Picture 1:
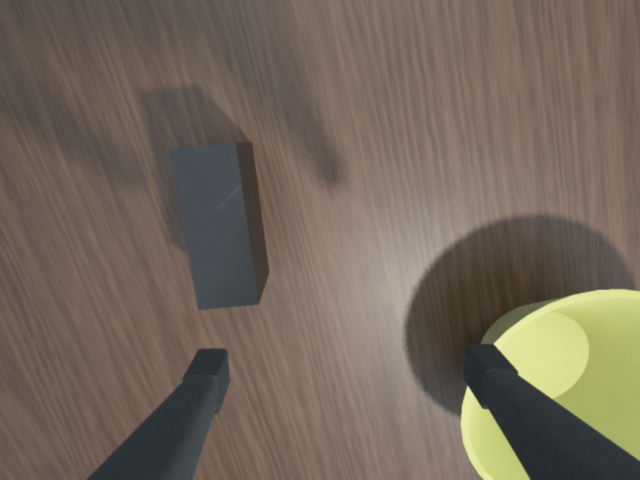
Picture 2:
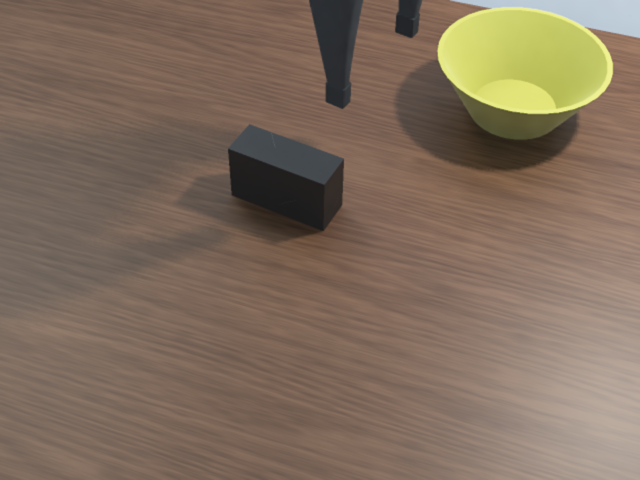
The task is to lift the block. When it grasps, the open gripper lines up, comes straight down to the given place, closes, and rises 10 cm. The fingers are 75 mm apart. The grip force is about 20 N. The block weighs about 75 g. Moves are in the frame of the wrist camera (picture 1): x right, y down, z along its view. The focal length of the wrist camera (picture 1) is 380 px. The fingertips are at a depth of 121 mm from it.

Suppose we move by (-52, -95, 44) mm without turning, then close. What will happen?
The fingers miss it, and close on air.

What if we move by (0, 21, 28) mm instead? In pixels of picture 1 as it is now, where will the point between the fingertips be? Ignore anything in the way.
(342, 394)

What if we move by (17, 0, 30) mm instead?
(384, 339)

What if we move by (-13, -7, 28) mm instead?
(308, 322)
